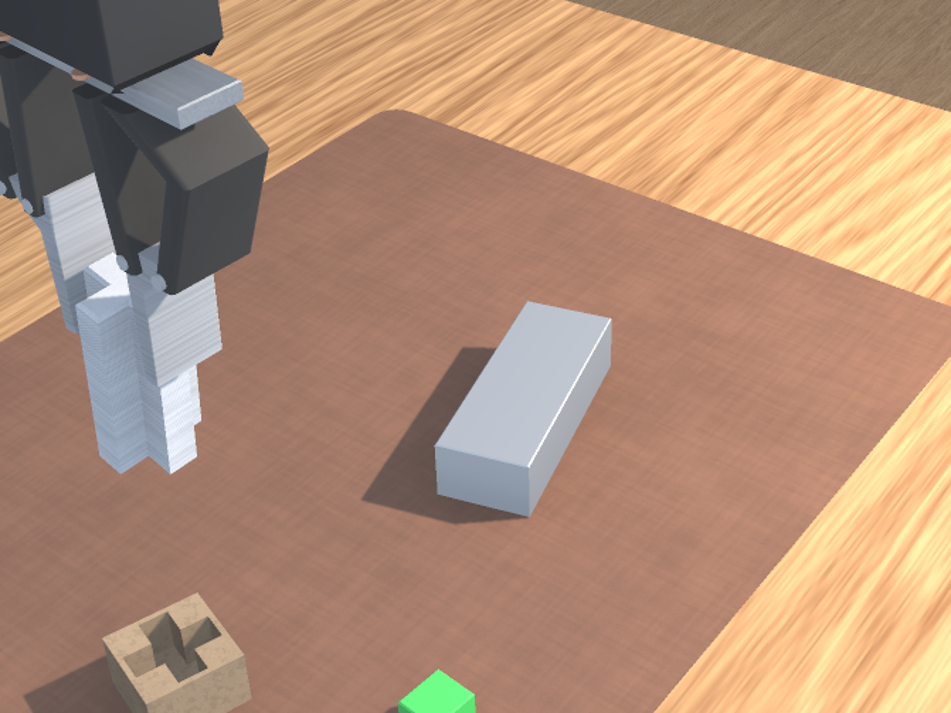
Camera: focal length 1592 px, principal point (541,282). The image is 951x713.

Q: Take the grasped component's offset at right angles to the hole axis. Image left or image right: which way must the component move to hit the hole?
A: Image left
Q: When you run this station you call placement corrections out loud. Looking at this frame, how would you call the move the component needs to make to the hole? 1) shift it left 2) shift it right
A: 1
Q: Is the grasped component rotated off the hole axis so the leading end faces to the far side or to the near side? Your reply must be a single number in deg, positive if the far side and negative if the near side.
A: +9
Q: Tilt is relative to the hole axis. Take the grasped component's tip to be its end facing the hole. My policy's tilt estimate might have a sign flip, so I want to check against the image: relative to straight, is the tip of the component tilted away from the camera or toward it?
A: The tip is tilted away from the camera.
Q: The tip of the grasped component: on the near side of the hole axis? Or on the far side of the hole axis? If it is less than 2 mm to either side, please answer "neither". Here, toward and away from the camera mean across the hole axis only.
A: neither
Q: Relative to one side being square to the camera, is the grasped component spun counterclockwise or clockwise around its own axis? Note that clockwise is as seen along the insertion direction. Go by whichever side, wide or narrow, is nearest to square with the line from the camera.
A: counterclockwise
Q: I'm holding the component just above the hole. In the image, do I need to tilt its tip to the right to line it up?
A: Yes
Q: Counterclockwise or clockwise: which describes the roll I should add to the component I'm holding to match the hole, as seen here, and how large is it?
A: Clockwise, 13°.
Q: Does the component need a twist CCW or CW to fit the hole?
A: It needs a 13° twist CW.
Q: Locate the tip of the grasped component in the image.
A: (151,440)
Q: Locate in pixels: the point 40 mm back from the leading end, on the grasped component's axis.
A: (140,351)
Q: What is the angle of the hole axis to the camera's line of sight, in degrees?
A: 44°
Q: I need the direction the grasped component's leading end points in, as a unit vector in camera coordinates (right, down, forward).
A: [-0.08, 0.73, 0.68]
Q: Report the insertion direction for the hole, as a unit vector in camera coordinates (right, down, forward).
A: [0.01, 0.82, 0.57]
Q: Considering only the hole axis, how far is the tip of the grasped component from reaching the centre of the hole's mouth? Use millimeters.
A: 91.2 mm
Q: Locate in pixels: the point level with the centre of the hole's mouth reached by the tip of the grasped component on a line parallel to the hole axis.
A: (190,639)
